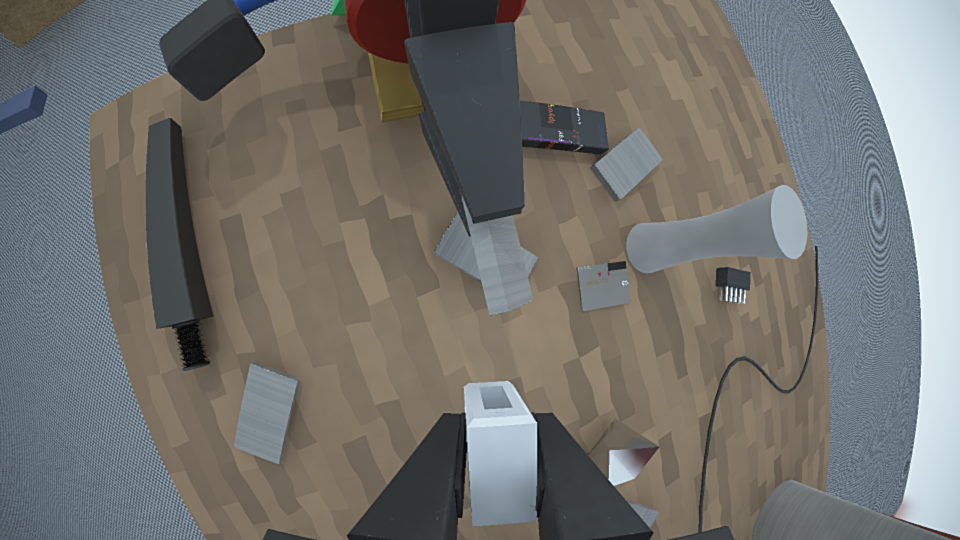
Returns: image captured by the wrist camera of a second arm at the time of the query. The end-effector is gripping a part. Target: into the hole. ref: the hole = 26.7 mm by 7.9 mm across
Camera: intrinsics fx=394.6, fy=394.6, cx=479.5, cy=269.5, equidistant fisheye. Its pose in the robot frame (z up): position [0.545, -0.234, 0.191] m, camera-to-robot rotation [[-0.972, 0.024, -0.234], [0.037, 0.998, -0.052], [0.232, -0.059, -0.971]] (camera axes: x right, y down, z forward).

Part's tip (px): (513, 307)
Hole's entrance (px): (494, 396)
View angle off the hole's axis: 74.9 deg
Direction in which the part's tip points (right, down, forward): [0.23, 0.97, -0.04]
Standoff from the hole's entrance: 26.7 mm
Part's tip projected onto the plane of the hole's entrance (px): (516, 389)
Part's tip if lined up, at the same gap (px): (491, 309)
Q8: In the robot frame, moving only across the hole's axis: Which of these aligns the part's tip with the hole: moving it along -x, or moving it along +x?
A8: +x
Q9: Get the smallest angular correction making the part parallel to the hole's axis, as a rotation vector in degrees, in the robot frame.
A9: [-2, 0, -11]
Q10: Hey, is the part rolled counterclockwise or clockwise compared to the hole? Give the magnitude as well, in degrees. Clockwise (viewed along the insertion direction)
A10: Clockwise, 28.4 deg
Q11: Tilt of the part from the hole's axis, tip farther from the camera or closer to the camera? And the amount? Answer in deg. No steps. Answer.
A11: Farther, 1.5 deg
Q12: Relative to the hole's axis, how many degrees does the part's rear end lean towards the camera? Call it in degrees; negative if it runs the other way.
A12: 1.5
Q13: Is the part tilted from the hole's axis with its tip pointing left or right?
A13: Right
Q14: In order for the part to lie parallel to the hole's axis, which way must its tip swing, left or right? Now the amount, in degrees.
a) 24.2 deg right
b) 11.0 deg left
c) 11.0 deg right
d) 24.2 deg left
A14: b
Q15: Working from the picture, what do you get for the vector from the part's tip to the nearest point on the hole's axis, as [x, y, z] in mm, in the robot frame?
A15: [9.0, 0.0, 5.8]
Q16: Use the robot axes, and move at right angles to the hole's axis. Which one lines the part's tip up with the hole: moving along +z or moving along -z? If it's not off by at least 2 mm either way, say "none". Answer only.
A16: +z
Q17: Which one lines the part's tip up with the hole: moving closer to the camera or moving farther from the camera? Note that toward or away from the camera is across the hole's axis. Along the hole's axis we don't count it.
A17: Closer
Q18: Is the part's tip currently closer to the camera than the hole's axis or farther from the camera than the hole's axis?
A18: Farther
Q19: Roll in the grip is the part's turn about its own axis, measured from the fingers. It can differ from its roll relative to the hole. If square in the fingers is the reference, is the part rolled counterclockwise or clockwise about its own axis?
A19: Clockwise
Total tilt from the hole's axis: 11.1 deg
